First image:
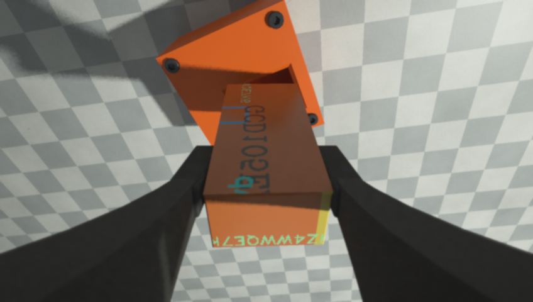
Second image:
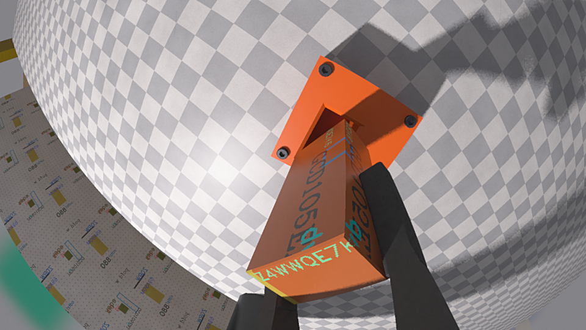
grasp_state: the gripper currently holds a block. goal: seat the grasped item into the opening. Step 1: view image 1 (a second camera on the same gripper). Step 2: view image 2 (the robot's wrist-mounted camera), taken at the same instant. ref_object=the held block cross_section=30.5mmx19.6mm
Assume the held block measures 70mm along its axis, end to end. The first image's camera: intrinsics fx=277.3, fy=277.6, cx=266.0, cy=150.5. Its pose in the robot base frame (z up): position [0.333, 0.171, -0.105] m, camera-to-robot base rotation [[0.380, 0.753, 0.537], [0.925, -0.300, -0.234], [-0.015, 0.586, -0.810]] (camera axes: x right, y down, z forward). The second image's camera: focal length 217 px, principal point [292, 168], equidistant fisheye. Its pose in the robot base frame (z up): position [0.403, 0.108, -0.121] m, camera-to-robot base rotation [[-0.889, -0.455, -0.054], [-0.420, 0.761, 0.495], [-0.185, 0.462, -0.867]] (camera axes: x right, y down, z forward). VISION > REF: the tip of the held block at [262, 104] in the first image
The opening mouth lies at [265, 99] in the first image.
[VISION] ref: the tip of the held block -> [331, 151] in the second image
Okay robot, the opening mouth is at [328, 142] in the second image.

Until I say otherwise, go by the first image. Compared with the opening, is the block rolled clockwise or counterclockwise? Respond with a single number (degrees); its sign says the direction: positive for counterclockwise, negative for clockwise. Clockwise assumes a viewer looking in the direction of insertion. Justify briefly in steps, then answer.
Across its tip, its midline runs from [230, 104] to [294, 103]
Matched to the opening, that would run from [233, 115] to [292, 92]
So it's rolled about 22° clockwise
Answer: -22

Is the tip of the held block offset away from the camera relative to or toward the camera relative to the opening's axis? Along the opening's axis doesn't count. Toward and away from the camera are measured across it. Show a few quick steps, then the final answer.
The first image: tip at [262, 104], opening at [265, 99]
The second image: tip at [331, 151], opening at [328, 142]
Let g be the gap along the axis, d the offset away from the first image's camera, and s the offset to the right in the first image
s ≈ -1.1 mm
In the first image it looks 2.2 mm out along the axis: 0.43 g + 0.9 d + 0.01 s = 2.2
In the second image it looks 4.4 mm out along the axis: 0.35 g - 0.71 d + 0.61 s = 4.4
Solving: g = 9.9 mm, d = -2.3 mm
Answer: toward
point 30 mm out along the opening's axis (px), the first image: [263, 131]
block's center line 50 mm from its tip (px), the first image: [266, 173]
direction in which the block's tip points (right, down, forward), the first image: [-0.03, -0.57, 0.82]
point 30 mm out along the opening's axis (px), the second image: [325, 168]
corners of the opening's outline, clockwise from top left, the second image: [325, 107], [359, 127], [330, 173], [298, 156]
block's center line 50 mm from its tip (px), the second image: [322, 224]
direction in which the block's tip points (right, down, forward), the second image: [0.21, -0.50, 0.84]
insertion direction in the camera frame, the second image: [0.18, -0.46, 0.87]
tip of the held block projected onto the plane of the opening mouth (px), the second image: [332, 144]
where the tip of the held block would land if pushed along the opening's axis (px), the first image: [263, 94]
